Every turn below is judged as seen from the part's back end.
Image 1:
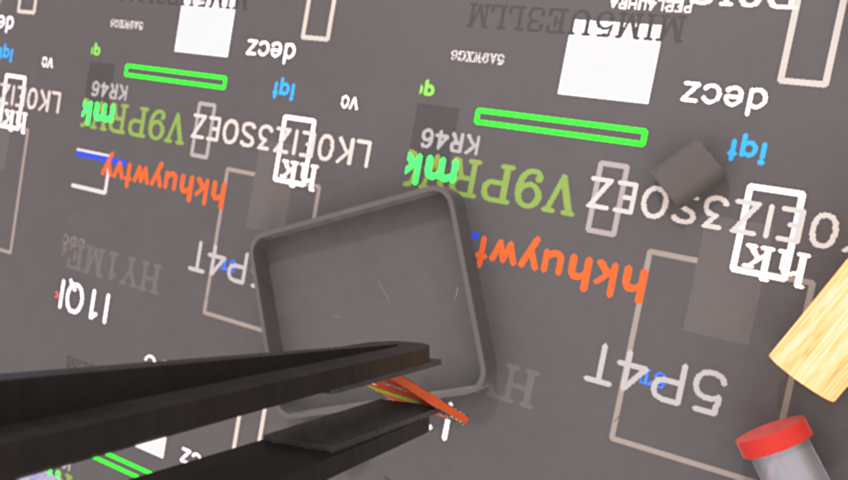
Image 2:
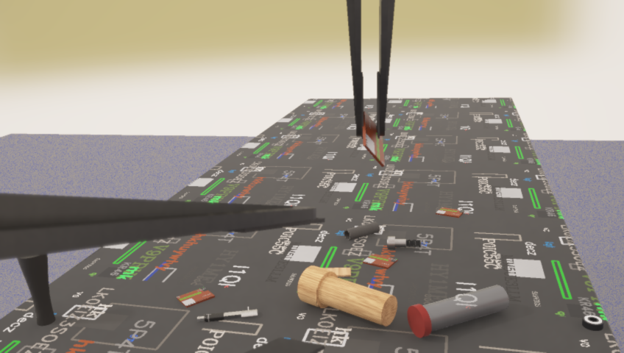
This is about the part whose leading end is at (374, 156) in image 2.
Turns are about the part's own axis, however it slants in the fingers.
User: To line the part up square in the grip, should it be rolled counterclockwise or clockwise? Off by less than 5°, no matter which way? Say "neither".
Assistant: counterclockwise
